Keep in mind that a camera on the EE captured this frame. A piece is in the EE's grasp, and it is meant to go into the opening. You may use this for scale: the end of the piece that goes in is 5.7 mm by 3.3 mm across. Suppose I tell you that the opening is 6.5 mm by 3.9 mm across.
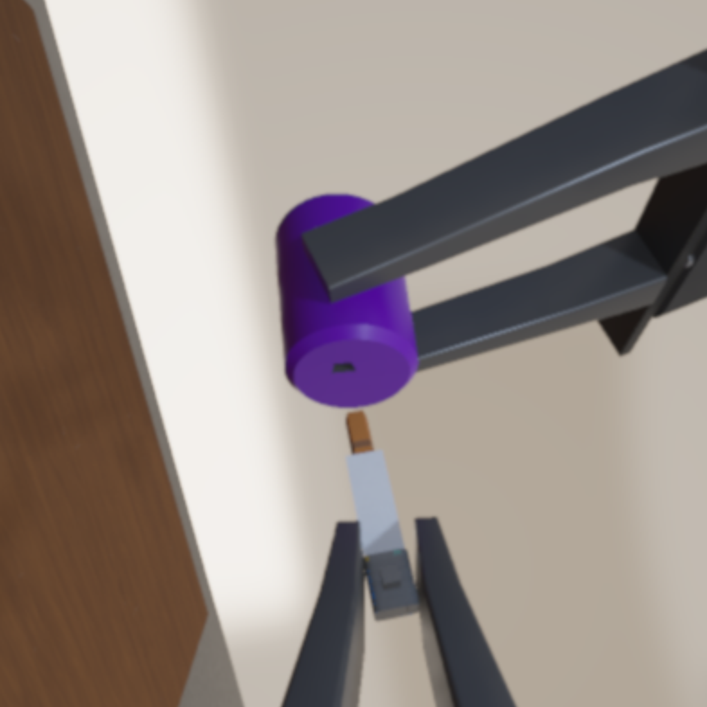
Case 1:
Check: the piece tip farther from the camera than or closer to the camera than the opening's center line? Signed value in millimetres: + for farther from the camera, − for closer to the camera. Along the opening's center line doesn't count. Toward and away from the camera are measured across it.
-4
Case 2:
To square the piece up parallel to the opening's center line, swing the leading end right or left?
right
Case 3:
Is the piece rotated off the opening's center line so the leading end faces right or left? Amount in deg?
left, 5°
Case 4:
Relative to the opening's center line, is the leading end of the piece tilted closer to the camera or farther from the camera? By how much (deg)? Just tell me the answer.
farther, 3°
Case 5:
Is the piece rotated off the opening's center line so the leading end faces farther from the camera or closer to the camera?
farther
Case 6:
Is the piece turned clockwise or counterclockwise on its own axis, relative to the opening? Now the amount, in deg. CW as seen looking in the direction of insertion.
Can't tell exactly from this view: probably between 7° clockwise and 26° counterclockwise. A closer look or another angle would help.
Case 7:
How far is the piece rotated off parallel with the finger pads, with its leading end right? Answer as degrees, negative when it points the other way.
-8
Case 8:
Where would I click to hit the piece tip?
(355, 414)
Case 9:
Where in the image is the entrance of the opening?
(343, 367)
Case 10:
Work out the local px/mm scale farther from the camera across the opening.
2.3
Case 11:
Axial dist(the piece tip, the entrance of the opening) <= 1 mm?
no
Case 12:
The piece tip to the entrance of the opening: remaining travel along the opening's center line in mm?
17 mm
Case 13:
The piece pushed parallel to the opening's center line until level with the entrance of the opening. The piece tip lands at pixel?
(348, 357)
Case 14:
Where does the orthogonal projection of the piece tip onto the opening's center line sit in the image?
(349, 424)
